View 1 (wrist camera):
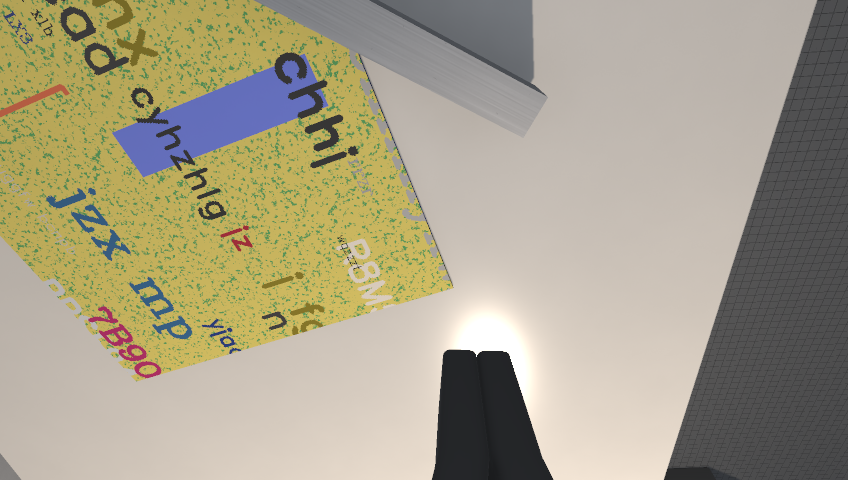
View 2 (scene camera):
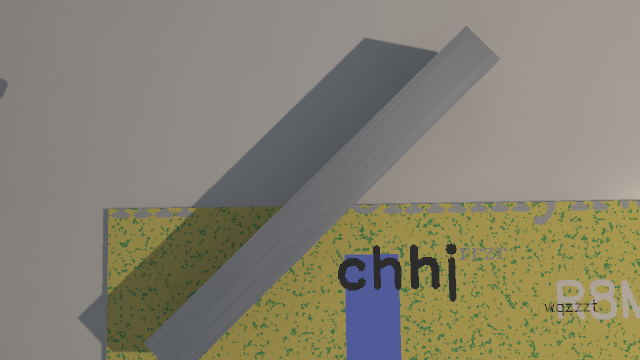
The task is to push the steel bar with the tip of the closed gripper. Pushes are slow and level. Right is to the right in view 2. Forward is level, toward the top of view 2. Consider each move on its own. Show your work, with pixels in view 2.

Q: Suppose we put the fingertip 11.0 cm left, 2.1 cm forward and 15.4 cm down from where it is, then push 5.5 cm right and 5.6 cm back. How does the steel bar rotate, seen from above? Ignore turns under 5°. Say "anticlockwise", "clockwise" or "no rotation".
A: Center of mass: (325, 198)
Path: (284, 113) to (396, 226)
Looking along the push, its line passes 1.6 cm left of the center of mass.
Pushing on the left turns it clockwise.
Answer: clockwise

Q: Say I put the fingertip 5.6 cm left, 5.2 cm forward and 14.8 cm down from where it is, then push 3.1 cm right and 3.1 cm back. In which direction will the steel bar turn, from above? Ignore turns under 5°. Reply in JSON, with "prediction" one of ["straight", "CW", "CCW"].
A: Center of mass: (325, 198)
Path: (393, 47) to (459, 111)
Looking along the push, its line passes 7.6 cm left of the center of mass.
Pushing on the left turns it clockwise.
Answer: {"prediction": "CW"}
